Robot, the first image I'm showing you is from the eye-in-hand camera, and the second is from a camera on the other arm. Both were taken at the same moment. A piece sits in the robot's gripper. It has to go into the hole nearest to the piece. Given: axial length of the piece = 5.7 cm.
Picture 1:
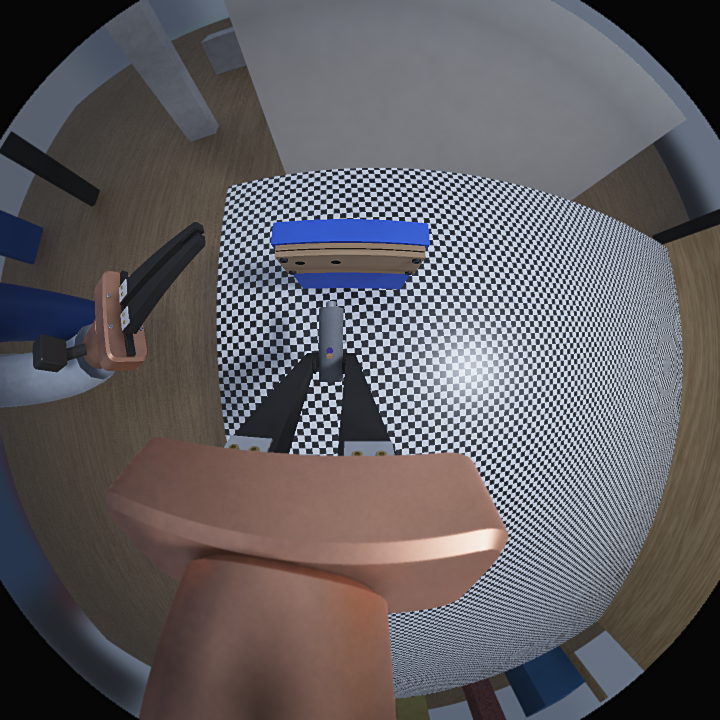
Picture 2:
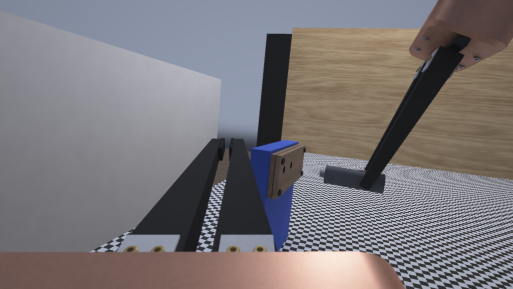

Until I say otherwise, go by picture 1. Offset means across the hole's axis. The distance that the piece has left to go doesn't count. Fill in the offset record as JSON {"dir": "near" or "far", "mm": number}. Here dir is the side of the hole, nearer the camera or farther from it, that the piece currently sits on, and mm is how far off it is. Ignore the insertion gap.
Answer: {"dir": "far", "mm": 2.8}
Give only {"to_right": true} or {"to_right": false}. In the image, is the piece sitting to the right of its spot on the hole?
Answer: {"to_right": false}
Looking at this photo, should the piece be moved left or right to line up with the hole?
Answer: It should be moved right.
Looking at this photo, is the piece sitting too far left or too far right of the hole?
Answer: It's sitting too far left.
